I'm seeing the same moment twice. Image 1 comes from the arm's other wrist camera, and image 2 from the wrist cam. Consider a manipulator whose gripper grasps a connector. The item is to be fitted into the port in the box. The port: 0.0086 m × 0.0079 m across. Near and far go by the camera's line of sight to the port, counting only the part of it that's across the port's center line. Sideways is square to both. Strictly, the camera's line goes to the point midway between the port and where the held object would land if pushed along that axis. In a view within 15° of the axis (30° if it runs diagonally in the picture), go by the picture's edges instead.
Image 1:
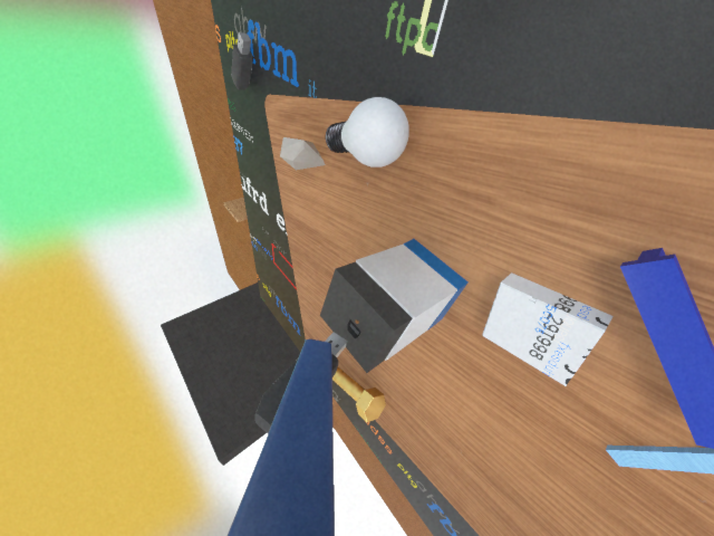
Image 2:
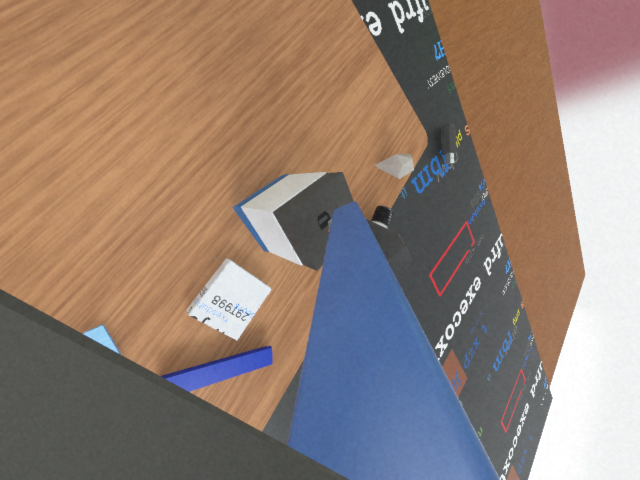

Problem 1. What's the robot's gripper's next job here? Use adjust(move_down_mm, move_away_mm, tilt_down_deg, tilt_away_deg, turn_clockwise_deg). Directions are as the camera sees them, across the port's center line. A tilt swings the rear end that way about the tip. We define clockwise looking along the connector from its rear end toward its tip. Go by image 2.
adjust(-0.9, 1.1, -11, 13, 6)

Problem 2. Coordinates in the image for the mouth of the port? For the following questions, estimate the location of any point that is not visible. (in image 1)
(353, 329)

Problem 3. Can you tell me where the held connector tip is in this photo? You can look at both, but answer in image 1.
(339, 340)

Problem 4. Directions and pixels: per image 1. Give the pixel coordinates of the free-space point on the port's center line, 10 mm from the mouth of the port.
(338, 338)

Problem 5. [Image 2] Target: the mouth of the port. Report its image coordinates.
(324, 219)

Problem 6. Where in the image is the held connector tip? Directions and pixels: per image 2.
(335, 223)

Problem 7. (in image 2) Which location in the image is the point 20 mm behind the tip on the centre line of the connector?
(356, 236)

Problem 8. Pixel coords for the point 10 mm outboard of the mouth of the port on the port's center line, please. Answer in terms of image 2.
(336, 221)

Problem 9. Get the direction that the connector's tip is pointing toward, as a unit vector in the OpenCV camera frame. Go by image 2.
[-0.40, -0.34, 0.85]

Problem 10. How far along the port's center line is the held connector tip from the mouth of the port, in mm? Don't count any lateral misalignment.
10 mm

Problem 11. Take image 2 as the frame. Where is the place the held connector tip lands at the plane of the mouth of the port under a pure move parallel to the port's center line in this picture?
(322, 221)

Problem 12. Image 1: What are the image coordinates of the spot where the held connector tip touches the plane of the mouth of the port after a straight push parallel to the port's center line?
(355, 332)

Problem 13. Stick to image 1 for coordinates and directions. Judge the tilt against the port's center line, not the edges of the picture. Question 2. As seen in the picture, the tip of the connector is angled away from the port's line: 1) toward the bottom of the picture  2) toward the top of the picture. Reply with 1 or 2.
2

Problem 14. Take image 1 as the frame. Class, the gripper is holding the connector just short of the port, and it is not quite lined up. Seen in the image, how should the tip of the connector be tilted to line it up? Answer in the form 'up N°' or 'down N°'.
down 16°
